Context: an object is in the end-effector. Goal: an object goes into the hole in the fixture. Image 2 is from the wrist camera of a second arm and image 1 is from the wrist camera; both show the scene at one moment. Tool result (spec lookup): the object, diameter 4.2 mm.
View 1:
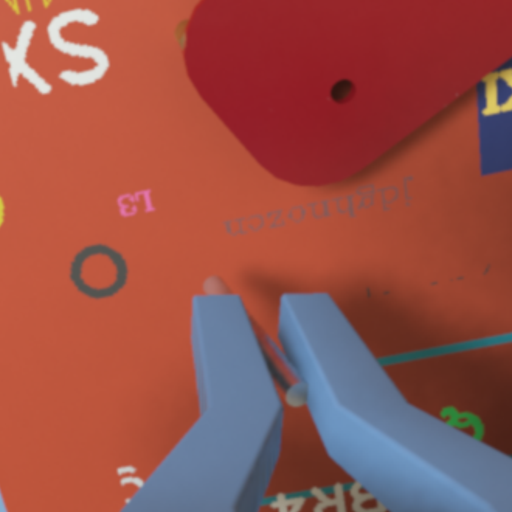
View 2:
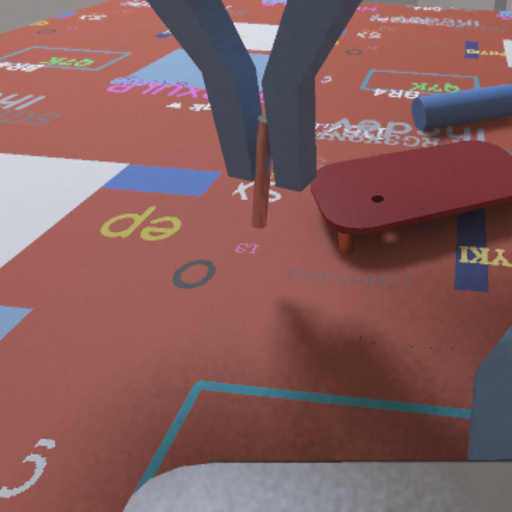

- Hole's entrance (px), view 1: x=343, y=91
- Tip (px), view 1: x=213, y=285
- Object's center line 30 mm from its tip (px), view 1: x=283, y=374
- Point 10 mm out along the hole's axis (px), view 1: x=361, y=106
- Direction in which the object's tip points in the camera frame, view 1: [-0.18, -0.35, 0.92]
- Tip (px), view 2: x=259, y=224
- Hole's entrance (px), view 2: x=377, y=198
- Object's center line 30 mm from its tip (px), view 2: x=265, y=137
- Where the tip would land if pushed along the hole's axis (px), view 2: x=262, y=244
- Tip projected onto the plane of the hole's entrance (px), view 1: x=207, y=266
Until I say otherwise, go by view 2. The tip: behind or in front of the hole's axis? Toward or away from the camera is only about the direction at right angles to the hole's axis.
In front
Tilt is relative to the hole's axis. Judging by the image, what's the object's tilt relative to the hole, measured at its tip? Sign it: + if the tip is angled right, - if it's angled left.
-10°
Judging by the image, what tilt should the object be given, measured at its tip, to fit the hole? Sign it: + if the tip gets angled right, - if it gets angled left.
10°
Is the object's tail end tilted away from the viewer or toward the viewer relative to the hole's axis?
Toward
